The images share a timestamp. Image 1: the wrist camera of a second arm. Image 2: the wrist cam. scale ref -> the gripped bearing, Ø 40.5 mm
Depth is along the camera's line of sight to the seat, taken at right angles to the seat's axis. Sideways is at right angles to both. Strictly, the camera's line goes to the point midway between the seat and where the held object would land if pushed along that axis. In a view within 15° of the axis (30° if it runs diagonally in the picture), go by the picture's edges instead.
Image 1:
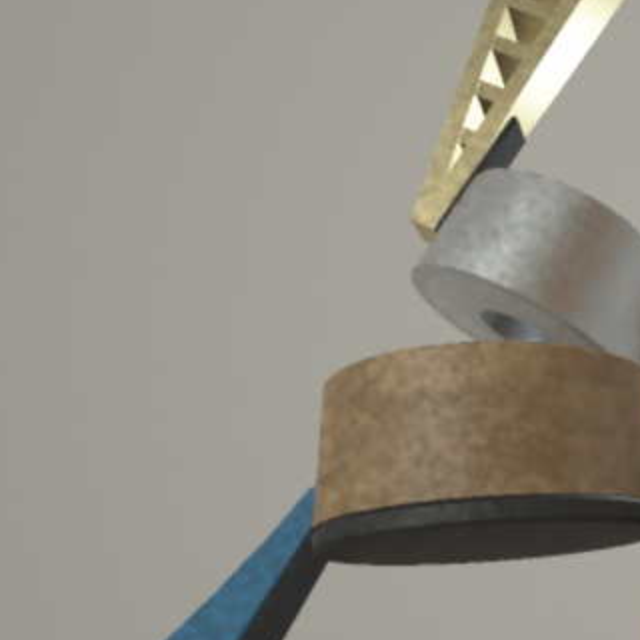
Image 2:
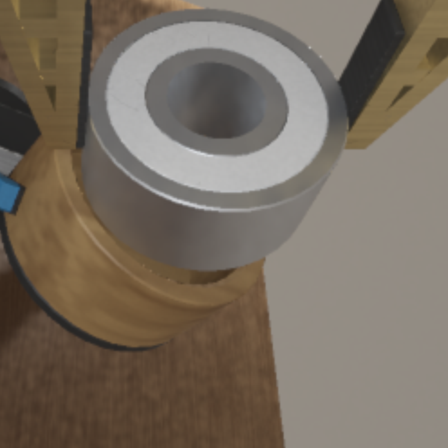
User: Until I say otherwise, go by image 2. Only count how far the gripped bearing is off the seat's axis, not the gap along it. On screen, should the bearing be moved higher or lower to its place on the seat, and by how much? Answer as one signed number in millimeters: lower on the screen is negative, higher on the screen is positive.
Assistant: +0.9 mm
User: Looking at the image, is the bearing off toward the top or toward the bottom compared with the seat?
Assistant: It's off toward the bottom of the image.
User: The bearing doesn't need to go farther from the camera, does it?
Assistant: Yes, it does.
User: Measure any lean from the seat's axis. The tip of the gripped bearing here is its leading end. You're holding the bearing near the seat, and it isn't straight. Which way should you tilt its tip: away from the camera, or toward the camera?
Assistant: toward
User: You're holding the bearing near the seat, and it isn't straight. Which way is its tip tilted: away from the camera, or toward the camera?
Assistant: away
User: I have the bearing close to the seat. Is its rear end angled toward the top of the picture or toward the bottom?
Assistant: Top
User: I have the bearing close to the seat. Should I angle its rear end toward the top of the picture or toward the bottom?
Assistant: Bottom
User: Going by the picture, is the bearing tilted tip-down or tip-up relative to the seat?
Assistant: tip-down
